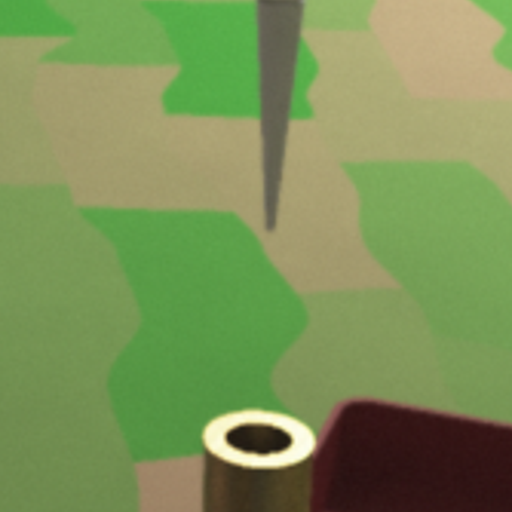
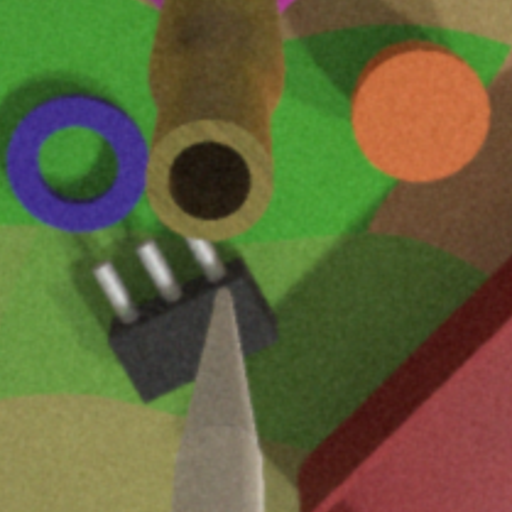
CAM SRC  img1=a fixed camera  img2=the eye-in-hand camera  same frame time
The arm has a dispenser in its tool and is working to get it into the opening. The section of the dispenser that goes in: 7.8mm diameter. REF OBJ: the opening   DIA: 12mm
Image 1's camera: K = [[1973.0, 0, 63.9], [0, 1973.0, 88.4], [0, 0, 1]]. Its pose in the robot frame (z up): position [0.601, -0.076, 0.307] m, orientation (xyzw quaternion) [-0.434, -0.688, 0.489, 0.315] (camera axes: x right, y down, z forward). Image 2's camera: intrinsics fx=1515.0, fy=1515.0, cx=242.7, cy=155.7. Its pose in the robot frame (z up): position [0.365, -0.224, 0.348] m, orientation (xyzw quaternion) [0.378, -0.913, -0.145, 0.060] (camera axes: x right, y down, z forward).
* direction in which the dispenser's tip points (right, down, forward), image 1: [-0.01, 0.95, 0.32]
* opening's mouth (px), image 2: [209, 181]
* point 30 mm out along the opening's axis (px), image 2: [204, 260]
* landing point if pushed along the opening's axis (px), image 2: [227, 191]
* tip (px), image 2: [223, 294]
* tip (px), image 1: [269, 229]
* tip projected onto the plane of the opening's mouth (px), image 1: [260, 430]

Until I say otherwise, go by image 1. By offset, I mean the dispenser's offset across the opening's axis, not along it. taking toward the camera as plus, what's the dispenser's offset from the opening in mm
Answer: -2.9 mm
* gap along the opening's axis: 3.70 cm
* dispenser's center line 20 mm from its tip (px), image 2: [221, 368]
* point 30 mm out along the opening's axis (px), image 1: [266, 275]
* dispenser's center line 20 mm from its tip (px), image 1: [275, 114]
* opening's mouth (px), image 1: [258, 438]
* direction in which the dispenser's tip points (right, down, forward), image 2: [0.00, -0.31, 0.95]
